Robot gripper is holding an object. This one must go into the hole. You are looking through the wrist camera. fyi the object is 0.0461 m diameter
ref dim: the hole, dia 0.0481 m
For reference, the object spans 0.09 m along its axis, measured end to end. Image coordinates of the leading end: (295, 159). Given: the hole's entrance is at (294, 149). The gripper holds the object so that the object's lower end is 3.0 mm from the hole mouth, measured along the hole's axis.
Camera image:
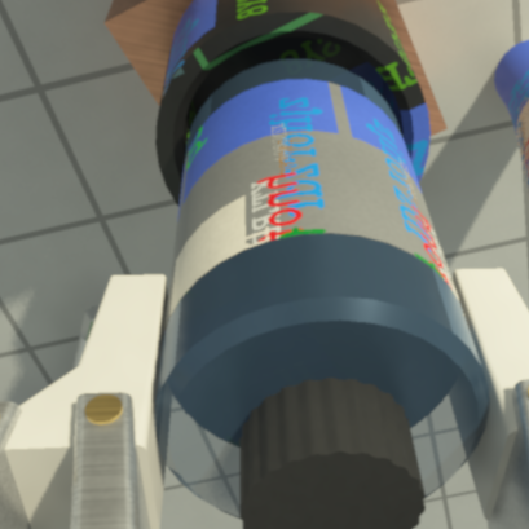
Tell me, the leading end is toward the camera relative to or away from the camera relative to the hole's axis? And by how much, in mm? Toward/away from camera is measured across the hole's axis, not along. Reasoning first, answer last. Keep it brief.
Leading end at (295, 159), hole at (294, 149)
Gap along the axis ≈ 3.0 mm
Pushed straight in, it lands at (294, 152)
Its miss has a component of 3.4 px away from the camera
Scale that way ≈ 4.12 px/mm
Offset = 3.4 / 4.12 = 0.8 mm
Answer: Away, 0.8 mm
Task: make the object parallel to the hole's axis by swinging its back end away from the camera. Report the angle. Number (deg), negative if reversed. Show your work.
If it were straight, the object would be seen about 29° from end-on
It's seen about 29° from end-on
Its back end leans 29 - 29 = 0°
Answer: 0
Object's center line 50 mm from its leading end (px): (311, 307)
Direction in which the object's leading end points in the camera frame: [-0.08, -0.61, 0.78]
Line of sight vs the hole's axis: 28 degrees
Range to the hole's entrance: 17.1 cm
